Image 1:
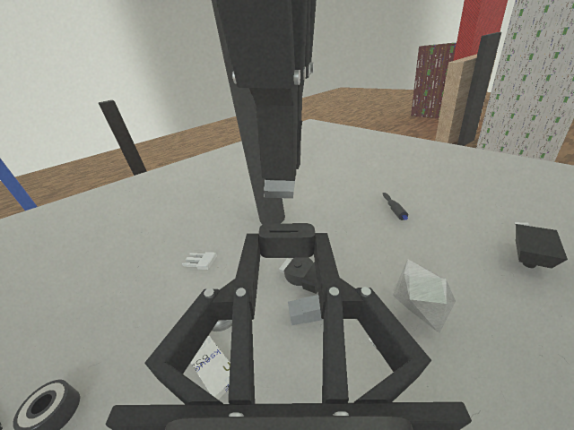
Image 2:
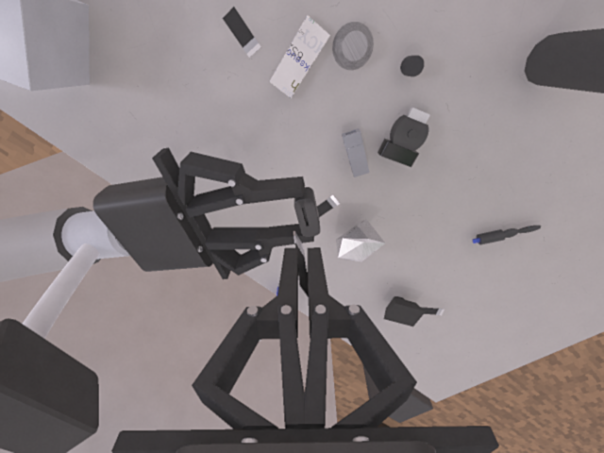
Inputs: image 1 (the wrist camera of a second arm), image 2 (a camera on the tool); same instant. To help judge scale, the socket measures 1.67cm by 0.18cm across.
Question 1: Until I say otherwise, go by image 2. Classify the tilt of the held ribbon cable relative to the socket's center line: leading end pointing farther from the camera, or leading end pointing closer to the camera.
closer
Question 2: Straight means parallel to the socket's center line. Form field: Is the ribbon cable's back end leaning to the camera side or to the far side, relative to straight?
The back end leans 5° to the far side.
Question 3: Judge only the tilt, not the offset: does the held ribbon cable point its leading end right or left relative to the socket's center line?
left
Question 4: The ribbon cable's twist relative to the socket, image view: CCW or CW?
CCW
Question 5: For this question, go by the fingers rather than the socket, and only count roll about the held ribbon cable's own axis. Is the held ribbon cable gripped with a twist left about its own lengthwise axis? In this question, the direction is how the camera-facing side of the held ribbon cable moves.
yes
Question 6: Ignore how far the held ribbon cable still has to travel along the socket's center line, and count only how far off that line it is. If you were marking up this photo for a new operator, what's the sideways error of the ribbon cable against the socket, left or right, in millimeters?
Left, 4.7 mm
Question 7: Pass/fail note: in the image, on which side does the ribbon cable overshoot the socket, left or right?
Left
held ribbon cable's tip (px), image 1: (278, 197)
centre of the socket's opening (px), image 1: (283, 231)
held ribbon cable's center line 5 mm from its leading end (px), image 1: (279, 189)
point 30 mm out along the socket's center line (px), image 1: (283, 186)
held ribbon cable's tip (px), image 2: (298, 239)
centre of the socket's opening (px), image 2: (305, 217)
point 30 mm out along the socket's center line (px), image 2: (306, 245)
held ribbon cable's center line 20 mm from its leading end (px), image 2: (301, 263)
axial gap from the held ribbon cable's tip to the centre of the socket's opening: 25.3 mm
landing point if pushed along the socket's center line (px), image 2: (298, 215)
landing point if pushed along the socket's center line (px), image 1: (279, 235)
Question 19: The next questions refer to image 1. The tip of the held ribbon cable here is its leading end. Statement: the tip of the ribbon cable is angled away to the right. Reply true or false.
false
